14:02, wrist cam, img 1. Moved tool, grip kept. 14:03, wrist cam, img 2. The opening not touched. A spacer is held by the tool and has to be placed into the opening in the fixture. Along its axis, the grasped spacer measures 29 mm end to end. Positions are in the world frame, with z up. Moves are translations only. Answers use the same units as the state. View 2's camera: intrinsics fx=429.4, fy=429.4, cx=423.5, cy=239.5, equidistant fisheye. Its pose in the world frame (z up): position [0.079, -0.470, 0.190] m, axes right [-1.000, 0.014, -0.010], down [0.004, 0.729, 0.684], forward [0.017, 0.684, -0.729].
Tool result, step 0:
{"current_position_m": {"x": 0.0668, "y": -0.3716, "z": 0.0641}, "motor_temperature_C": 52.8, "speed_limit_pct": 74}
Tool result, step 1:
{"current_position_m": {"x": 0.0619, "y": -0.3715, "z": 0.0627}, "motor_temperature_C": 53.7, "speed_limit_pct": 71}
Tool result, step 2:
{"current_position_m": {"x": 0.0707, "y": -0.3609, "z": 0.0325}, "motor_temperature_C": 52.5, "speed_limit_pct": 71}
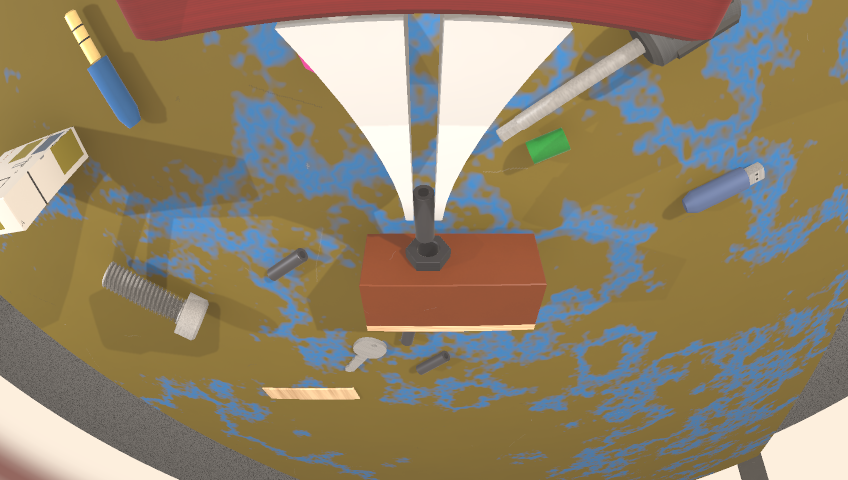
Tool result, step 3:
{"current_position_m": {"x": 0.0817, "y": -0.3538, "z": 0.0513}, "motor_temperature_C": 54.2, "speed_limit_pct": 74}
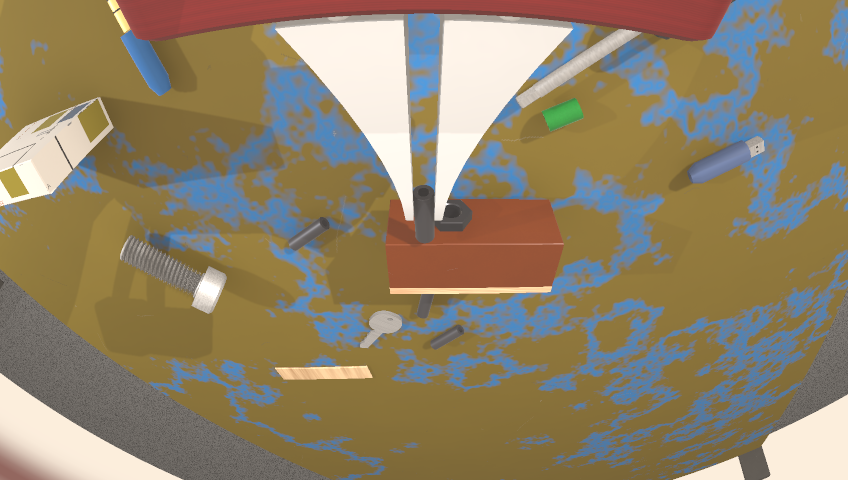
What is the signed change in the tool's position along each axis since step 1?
{"x": 0.0198, "y": 0.0177, "z": -0.0114}
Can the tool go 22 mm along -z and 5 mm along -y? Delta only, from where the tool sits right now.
{"x": 0.0000, "y": -0.0050, "z": -0.0220}
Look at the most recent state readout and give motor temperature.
54.2 C
